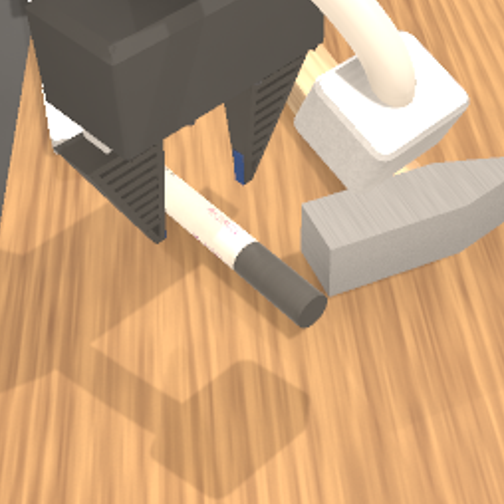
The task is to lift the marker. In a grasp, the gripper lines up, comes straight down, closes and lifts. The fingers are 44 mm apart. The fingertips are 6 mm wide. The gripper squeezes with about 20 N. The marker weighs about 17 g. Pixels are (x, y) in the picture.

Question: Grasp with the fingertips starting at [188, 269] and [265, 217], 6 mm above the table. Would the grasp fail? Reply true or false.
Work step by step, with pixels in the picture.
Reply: Way in: clear.
The fingers overlap it by 10 mm from their tips.
Width at the pads: 15 mm
Once gripped, the pads press on it head-on.
Weight: about 17 g
Center of mass: [204, 221], 16 mm horizontally from the middle of where it's gripped
The pads can hold that.
Answer: false
